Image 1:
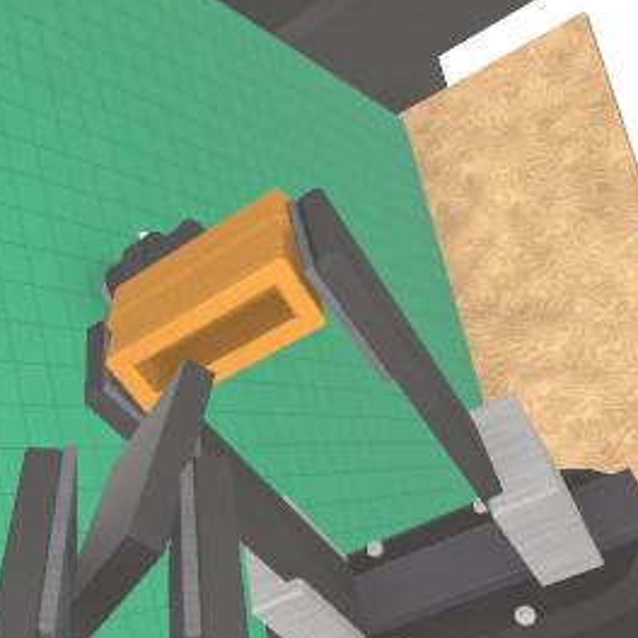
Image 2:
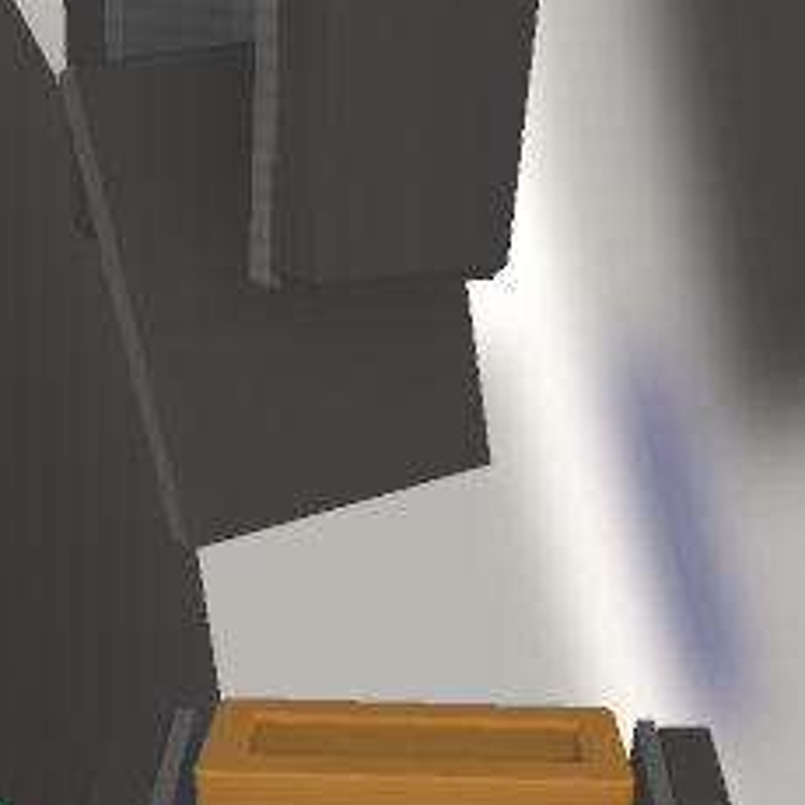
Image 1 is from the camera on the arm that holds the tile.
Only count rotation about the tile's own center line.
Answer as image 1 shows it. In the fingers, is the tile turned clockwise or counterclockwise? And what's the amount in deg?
23° clockwise
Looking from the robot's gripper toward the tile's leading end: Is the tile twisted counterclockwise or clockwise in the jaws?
Clockwise
